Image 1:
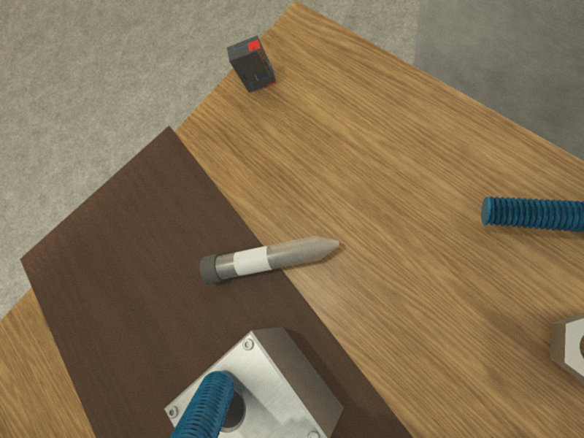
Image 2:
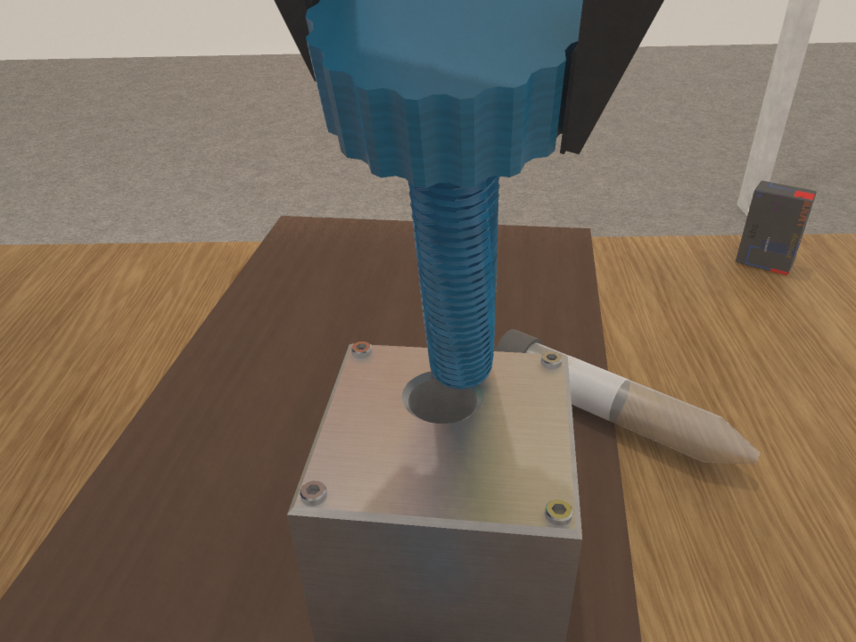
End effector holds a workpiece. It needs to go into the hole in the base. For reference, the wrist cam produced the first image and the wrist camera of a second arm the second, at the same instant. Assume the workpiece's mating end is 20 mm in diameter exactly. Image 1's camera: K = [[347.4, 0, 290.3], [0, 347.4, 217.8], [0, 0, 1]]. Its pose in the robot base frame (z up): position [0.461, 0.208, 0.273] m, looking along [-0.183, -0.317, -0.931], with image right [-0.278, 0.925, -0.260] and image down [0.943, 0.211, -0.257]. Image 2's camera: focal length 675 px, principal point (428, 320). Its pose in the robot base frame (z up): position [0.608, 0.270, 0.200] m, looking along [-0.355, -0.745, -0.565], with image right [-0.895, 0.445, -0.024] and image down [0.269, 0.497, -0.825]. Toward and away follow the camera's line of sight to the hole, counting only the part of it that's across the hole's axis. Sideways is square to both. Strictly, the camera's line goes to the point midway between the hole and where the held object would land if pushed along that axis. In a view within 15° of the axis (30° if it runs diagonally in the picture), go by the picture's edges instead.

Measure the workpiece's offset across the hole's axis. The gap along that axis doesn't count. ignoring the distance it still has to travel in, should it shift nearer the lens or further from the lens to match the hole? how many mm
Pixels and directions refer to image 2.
nearer the lens, 11.5 mm

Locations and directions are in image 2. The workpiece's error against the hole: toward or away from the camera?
Away

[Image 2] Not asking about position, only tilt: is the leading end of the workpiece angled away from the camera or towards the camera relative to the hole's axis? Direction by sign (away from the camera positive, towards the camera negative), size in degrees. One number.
21

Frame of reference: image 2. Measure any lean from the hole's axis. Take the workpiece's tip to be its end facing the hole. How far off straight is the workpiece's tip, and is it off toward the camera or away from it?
21°, away from the camera

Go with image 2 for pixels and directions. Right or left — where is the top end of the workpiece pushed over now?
It is pushed over to the left.

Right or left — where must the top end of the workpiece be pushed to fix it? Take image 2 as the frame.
It must be pushed to the right.

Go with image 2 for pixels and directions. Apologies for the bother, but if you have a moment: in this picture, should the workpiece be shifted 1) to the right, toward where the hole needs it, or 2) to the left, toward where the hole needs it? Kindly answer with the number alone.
2

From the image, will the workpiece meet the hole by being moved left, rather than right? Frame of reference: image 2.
Yes
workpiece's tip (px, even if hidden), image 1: (218, 386)
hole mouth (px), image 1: (226, 409)
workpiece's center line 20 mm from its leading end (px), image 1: (209, 405)
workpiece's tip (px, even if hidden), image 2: (461, 362)
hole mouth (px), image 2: (442, 395)
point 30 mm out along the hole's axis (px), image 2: (441, 311)
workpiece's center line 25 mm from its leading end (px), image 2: (459, 315)
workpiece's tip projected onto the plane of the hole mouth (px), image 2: (461, 371)
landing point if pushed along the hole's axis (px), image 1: (220, 385)

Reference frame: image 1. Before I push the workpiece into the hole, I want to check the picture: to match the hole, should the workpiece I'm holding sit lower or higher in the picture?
lower

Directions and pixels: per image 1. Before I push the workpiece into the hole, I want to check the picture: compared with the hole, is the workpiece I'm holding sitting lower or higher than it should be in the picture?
higher
